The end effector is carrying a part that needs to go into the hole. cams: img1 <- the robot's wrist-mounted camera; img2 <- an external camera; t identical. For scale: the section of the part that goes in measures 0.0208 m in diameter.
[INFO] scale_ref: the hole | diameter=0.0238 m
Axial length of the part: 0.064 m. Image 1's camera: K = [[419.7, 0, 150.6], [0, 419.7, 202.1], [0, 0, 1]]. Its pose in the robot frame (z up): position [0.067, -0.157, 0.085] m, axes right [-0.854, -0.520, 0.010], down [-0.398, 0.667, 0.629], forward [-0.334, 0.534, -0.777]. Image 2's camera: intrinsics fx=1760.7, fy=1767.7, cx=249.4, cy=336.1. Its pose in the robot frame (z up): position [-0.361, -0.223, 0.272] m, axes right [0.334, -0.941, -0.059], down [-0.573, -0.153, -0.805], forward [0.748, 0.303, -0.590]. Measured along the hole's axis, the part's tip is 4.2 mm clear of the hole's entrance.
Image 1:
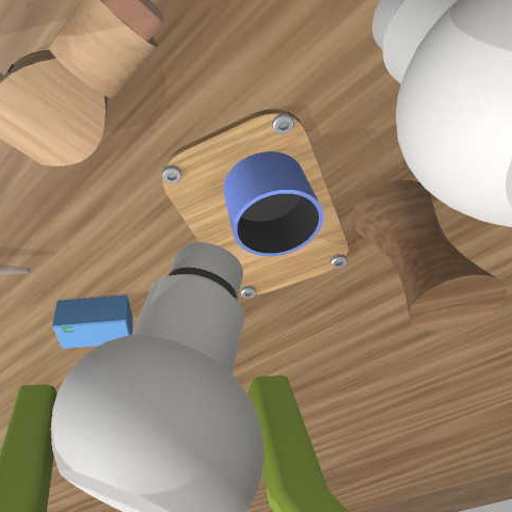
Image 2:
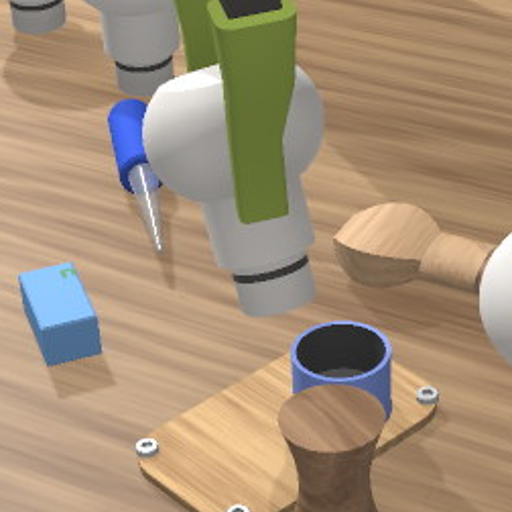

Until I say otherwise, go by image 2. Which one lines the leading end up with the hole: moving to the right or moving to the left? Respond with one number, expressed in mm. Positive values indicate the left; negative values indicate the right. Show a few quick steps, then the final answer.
Leading end at [279, 303], hole at [340, 350]
Gap along the axis ≈ 4.2 mm
Pushed straight in, it lands at [280, 316]
Its miss has a component of 58.4 px to the left
Scale that way ≈ 3.75 px/mm
Offset = 58.4 / 3.75 = 15.6 mm
So: -15.6

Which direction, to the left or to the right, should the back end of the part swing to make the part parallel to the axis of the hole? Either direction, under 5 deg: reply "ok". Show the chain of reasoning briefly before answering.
Leading end at [279, 303]
50 mm back along its center line: [232, 125]
If it were straight, that would be at [270, 141]
The difference has a component of 38.2 px to the left
At about 3.89 px/mm, that's 38.2 / 3.89 = 9.8 mm
Its back end leans asin(9.8 / 50) = 11° that way, so its leading end points to the right
So: right

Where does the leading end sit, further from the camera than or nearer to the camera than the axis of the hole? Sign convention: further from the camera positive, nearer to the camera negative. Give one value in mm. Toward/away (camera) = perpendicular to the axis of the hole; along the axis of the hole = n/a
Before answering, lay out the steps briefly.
Image 2: leading end at [279, 303], hole at [340, 350]
Image 1: leading end at [209, 264], hole at [277, 225]
Let g be the gap along the axis, d the offset away from image 2's camera, and s the offset to the right in image 2
s ≈ -15.6 mm
In image 2 it looks 13.2 mm out along the axis: 0.8 g + 0.6 d + 0.01 s = 13.2
In image 1 it looks 4.9 mm out along the axis: 0.71 g - 0.42 d - 0.57 s = 4.9
Solving: g = 4.2 mm, d = 16.6 mm
So: 16.6

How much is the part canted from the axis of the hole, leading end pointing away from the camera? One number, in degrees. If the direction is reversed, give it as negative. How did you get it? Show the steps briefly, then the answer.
If it were straight, the part would be seen about 55° from end-on
It's seen about 74° from end-on
Its back end leans 74 - 55 = 19° further from the camera, so its leading end points nearer to the camera
So: -19
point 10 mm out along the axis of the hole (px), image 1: [286, 249]
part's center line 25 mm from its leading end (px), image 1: [186, 337]
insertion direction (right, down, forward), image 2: [0.06, 0.81, 0.59]
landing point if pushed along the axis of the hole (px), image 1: [208, 253]
